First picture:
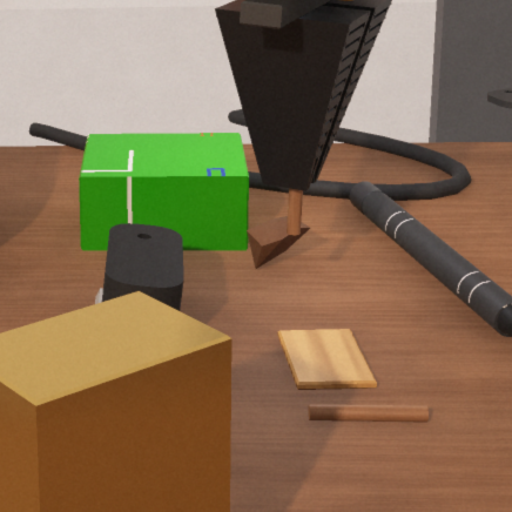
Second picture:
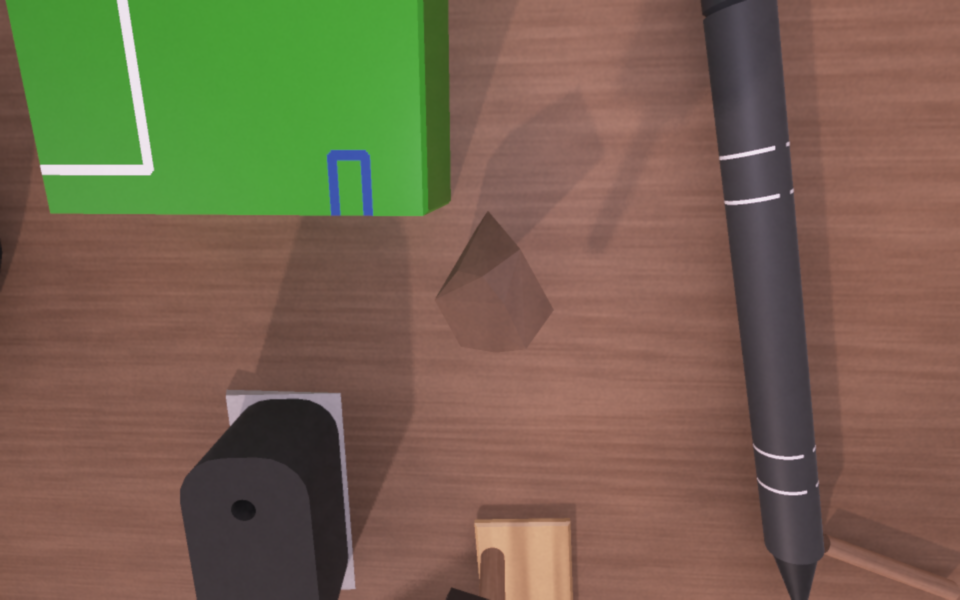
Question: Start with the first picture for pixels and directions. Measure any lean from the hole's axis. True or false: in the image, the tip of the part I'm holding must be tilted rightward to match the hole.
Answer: False

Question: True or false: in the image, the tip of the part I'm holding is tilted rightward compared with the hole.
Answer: True

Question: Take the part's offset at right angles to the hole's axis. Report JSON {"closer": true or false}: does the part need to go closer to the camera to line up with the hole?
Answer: {"closer": false}

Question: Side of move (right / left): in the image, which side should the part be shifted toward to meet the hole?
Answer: Left

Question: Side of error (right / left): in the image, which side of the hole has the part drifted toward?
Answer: Right
